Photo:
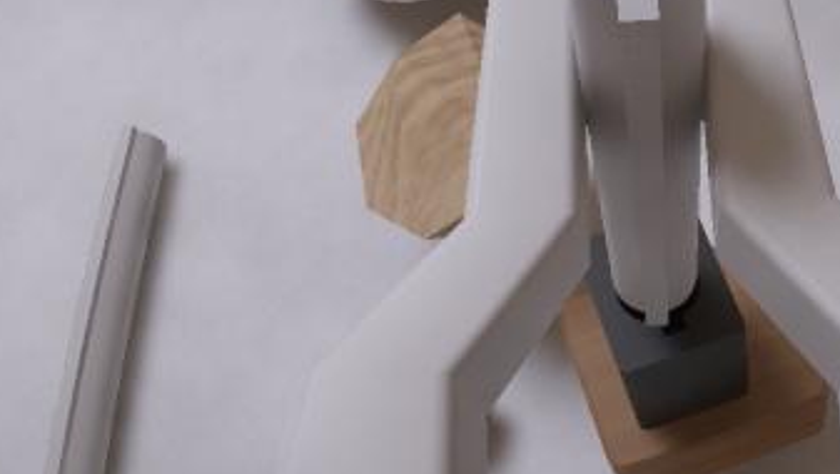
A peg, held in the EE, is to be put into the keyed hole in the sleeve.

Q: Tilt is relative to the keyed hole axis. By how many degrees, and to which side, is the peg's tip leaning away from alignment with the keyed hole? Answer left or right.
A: 3 degrees, left
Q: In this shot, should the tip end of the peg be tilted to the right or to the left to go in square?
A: It should be tilted to the right.
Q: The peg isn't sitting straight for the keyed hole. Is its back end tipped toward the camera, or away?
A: Toward
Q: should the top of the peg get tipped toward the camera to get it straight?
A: no
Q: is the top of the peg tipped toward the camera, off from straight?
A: yes
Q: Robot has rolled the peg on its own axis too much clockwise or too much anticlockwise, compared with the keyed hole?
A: clockwise
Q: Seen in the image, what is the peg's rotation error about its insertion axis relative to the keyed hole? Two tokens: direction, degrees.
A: clockwise 16
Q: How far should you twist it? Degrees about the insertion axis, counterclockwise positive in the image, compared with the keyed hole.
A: +16
